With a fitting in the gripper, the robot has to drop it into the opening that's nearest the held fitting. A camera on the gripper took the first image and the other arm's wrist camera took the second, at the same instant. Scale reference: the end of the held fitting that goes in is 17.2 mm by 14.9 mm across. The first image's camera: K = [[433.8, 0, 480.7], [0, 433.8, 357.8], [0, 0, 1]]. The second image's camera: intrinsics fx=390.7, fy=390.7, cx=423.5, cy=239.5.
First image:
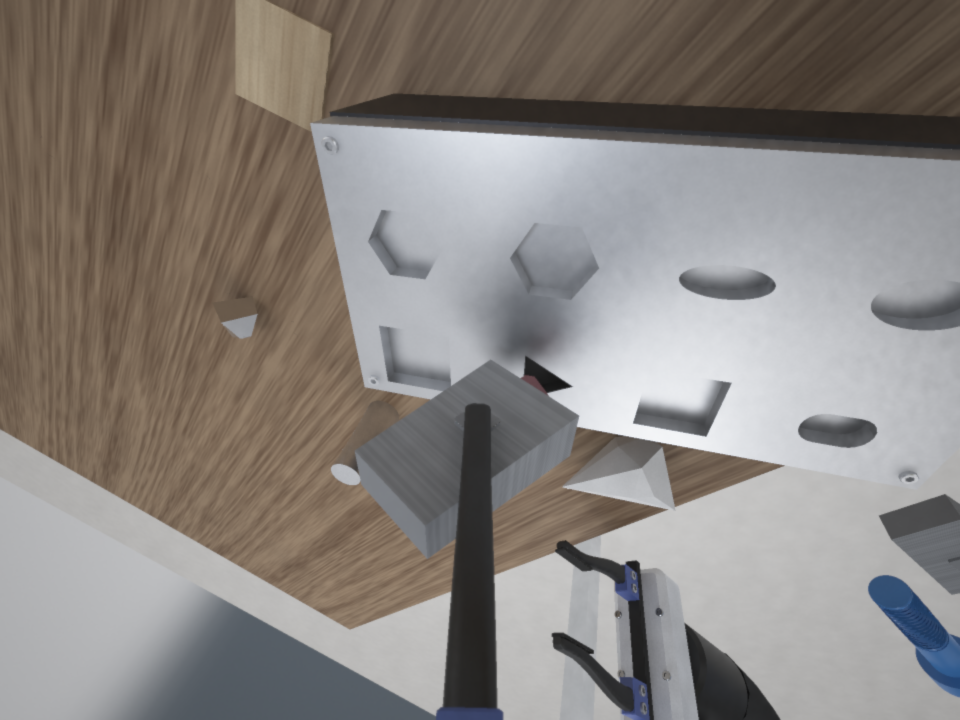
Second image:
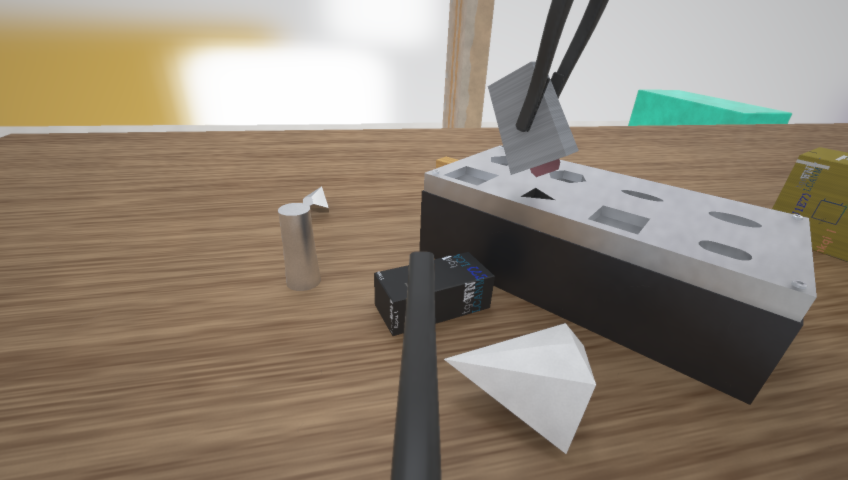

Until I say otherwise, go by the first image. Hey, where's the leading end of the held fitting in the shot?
[540, 397]
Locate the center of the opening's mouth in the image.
[539, 381]
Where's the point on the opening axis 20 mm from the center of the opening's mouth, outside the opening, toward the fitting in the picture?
[531, 419]
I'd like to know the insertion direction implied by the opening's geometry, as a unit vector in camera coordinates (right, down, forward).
[0.25, -0.59, 0.77]
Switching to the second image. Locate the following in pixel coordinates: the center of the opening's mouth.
[537, 194]
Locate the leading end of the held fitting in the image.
[547, 173]
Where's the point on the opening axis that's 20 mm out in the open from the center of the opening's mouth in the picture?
[543, 162]
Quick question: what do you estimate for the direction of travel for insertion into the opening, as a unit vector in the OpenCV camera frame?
[-0.04, 0.87, 0.48]
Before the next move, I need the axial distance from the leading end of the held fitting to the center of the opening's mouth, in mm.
13.1 mm
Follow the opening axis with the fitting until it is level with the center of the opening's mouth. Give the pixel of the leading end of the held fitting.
[542, 193]
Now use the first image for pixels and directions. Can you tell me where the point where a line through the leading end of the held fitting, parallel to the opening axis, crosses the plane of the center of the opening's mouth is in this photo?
[546, 373]
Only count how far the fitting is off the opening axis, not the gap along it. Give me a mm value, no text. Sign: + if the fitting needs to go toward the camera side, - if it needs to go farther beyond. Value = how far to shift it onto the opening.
-4.2
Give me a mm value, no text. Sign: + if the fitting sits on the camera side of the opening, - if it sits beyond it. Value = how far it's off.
4.2
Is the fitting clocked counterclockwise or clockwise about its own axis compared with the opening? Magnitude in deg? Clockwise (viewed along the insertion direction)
clockwise, 1 deg
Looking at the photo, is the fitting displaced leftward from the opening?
No
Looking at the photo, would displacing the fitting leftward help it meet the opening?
Yes
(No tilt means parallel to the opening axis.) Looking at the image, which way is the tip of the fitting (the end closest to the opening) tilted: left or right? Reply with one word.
right
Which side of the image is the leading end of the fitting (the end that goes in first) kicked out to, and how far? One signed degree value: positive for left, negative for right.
-31°
